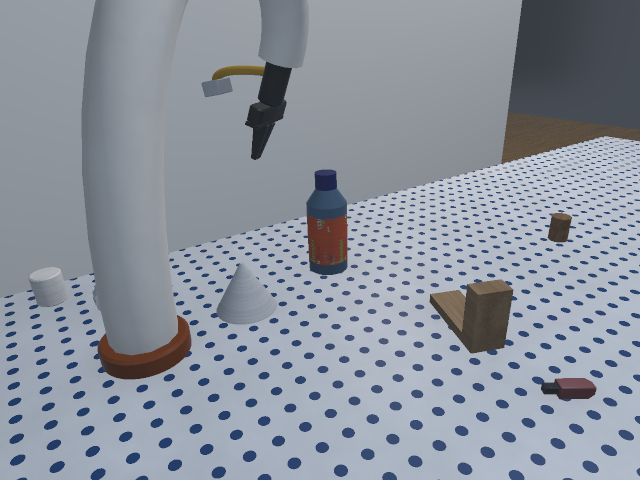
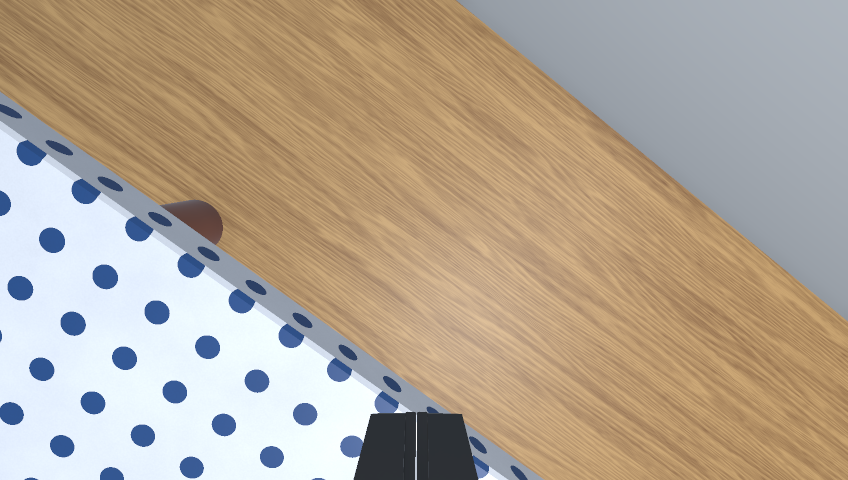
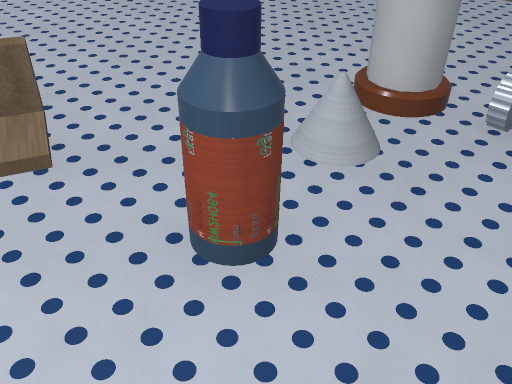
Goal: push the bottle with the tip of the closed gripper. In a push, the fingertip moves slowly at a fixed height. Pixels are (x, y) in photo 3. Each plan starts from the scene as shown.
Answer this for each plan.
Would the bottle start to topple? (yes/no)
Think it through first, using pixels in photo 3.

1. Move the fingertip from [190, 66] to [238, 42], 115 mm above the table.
Center of mass: [232, 154]
The push is 115 mm up, and the edge of the base is 27 mm past the center of mass.
Tipping takes table friction over about 0.2, and most tables have more.
Answer: yes

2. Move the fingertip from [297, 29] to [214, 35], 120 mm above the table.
Center of mass: [232, 154]
The push is 120 mm up, and the edge of the base is 26 mm past the center of mass.
Tipping takes table friction over about 0.2, and most tables have more.
Answer: yes
